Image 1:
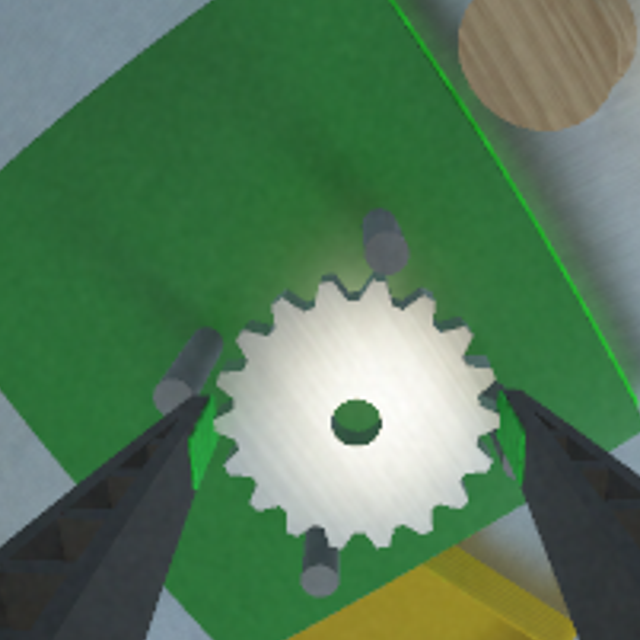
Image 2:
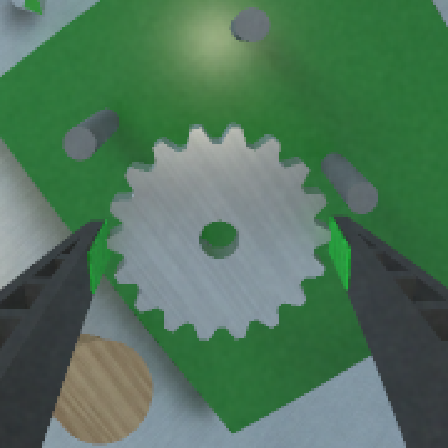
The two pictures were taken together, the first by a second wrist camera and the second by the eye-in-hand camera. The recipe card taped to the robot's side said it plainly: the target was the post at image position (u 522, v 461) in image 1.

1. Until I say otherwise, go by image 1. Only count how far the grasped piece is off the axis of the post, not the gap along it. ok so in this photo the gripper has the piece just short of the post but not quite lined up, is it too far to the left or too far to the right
too far to the left
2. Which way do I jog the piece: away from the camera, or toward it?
away
